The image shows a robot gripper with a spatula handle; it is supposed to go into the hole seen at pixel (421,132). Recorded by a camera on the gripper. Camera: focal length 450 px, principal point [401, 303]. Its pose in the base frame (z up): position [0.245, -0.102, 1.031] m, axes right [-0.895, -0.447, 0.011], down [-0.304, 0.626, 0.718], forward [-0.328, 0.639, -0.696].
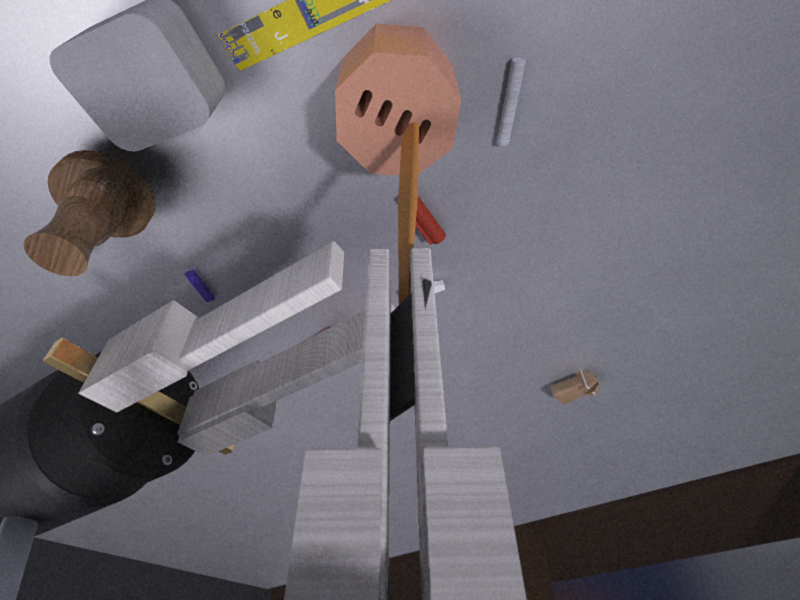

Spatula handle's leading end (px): [410, 128]
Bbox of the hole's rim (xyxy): [413, 119, 431, 144]
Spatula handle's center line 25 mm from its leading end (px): [409, 160]
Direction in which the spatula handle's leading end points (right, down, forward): [0.03, -0.79, 0.61]
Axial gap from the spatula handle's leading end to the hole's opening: 2.1 mm
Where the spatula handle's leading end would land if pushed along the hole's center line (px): [410, 127]
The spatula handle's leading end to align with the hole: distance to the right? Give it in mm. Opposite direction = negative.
5.6
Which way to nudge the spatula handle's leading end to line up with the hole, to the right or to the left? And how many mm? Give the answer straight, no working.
Right, 5.6 mm
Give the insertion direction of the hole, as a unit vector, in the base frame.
[0.00, 0.00, -1.00]
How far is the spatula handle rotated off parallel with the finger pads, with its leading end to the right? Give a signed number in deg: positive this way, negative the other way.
2
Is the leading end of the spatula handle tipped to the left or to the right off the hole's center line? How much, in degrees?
Right, 3°
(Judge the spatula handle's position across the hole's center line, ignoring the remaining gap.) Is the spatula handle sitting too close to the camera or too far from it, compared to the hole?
Too close
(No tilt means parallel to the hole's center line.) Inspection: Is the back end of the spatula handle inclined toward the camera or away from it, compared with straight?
The back end is inclined 6° away from the camera.
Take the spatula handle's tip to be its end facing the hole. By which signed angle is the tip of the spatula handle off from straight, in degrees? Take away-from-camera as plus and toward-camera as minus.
-6°
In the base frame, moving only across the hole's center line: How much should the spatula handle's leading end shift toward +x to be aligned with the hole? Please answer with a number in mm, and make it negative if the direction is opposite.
-6.5
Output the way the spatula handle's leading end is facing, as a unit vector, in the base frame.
[0.01, -0.12, -0.99]
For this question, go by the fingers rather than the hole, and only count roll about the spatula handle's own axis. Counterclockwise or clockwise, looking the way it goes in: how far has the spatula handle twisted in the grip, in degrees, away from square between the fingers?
clockwise, 31 degrees
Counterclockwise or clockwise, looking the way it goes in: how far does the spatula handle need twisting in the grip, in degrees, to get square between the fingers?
counterclockwise, 31 degrees
